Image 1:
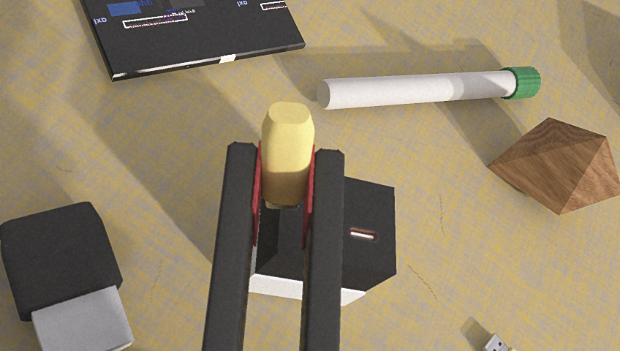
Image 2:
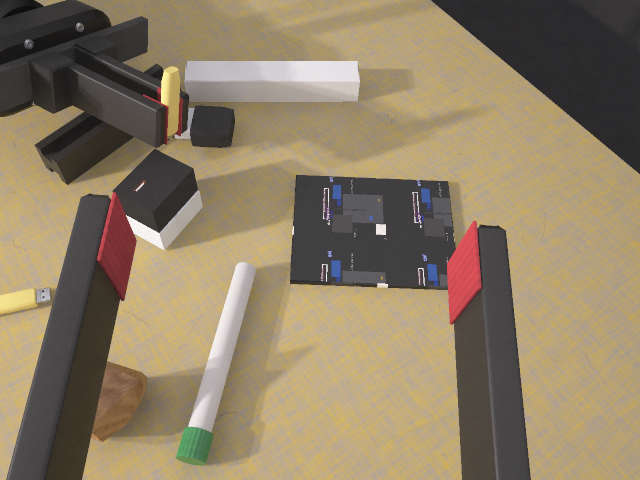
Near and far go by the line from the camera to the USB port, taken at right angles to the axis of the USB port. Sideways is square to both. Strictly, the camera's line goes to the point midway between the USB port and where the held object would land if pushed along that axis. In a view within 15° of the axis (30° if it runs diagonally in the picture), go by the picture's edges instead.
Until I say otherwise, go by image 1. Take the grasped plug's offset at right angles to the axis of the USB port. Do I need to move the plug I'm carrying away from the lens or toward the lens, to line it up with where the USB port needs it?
I need to move it away from the lens.
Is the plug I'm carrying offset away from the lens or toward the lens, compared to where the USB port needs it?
It's offset toward the lens.
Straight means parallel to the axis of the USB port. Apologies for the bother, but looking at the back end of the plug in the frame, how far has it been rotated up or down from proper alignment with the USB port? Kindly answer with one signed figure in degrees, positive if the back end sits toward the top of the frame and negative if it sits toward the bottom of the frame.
+13°
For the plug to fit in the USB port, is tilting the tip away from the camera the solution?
No
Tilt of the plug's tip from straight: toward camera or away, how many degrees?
Away, 12°
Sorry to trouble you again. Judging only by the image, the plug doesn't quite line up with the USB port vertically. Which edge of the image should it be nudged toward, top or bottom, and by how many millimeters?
Bottom, 19.5 mm
